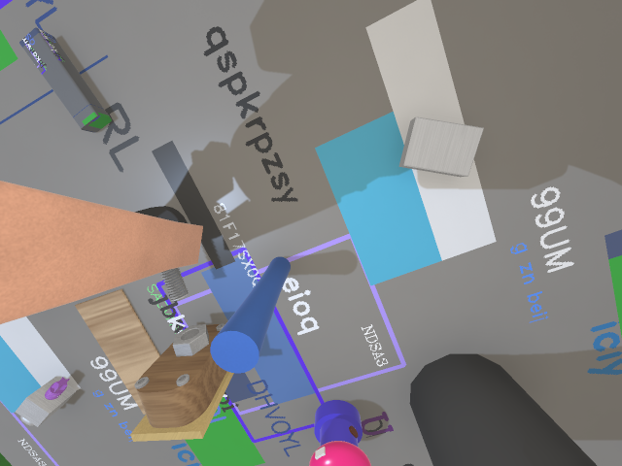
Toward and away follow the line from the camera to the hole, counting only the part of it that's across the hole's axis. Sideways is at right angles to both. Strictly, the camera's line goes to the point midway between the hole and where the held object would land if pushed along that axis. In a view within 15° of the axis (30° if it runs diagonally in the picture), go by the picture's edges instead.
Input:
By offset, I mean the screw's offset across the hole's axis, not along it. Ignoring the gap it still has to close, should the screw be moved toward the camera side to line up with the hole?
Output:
No
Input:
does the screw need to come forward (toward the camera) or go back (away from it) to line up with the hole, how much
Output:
back, 4 mm
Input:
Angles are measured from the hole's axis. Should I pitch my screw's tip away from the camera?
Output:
Yes.
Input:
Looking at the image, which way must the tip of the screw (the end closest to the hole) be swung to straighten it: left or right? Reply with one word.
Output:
left
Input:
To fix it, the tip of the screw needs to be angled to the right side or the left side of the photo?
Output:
It needs to be angled to the left side.
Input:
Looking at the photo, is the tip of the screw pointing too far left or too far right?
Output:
It's pointing too far right.
